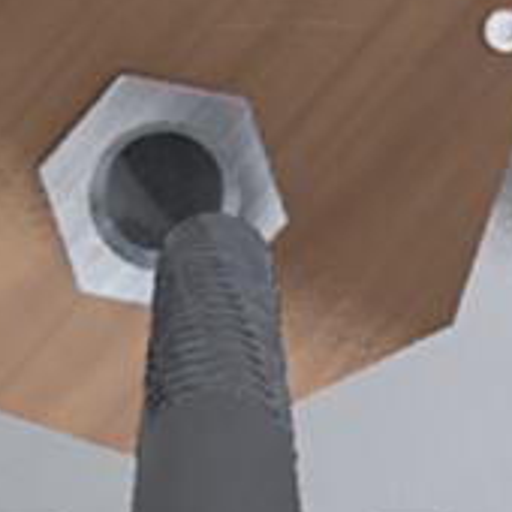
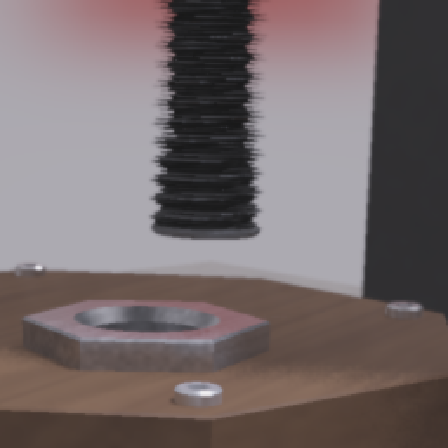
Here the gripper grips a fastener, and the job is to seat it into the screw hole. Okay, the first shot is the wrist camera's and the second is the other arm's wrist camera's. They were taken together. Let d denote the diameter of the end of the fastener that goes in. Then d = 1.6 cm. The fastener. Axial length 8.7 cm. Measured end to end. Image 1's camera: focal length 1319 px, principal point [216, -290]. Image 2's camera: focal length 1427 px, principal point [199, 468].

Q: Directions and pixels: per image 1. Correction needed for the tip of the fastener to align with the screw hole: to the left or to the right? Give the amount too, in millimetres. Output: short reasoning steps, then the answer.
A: Tip at [215, 269], screw hole at [163, 196]
Gap along the axis ≈ 12.8 mm
Pushed straight in, it lands at [215, 231]
Its miss has a component of 53.5 px to the right
Scale that way ≈ 7.14 px/mm
Offset = 53.5 / 7.14 = 7.5 mm
Answer: left, 7.5 mm
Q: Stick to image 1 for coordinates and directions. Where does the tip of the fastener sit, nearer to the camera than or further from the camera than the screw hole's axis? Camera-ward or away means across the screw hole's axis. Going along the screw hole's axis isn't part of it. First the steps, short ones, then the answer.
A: Image 1: tip at [215, 269], screw hole at [163, 196]
Image 2: tip at [205, 233], screw hole at [146, 318]
Let g be the gap along the axis, d the offset away from image 1's camera, and s the offset to the right in image 1
s ≈ 7.5 mm
In image 1 it looks 8.2 mm out along the axis: 0.35 g + 0.94 d - 0.05 s = 8.2
In image 2 it looks 12.0 mm out along the axis: 0.98 g - 0.18 d + 0.03 s = 12.0
Solving: g = 12.8 mm, d = 4.4 mm
Answer: further
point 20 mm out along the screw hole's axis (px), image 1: [157, 255]
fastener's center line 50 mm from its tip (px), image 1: [216, 499]
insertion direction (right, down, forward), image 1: [0.00, 0.00, 1.00]
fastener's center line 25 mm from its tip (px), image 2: [210, 47]
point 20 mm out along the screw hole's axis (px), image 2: [148, 177]
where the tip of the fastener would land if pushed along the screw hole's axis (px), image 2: [203, 323]
